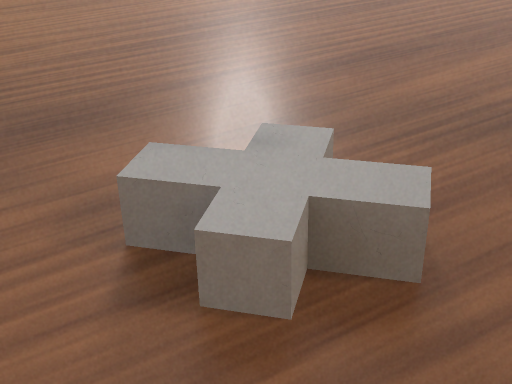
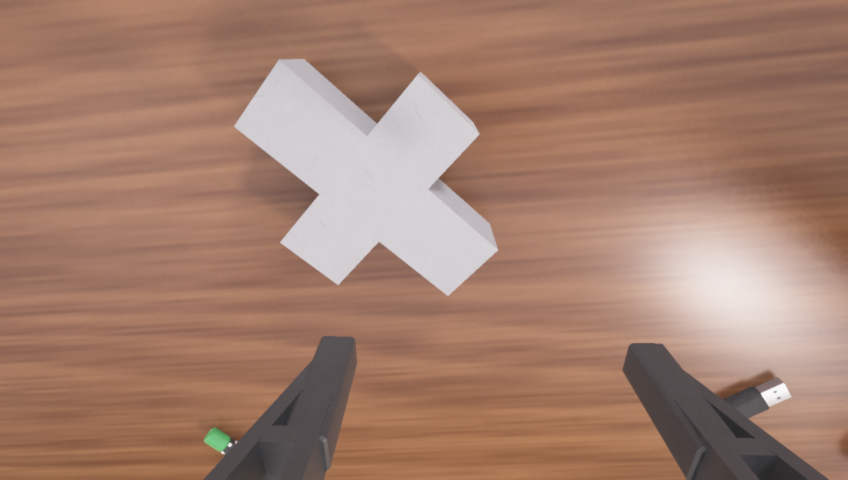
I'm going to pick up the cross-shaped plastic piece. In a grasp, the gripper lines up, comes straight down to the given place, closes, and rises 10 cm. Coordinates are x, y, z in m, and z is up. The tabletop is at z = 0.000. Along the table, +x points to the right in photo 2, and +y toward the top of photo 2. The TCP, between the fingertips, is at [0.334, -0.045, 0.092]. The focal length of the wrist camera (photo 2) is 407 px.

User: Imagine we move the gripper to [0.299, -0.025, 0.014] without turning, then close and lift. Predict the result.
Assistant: It's held firmly, and lifts cleanly.

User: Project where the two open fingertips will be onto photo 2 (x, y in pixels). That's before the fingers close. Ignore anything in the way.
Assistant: [299, 179] and [461, 181]

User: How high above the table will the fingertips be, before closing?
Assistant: 0.014 m
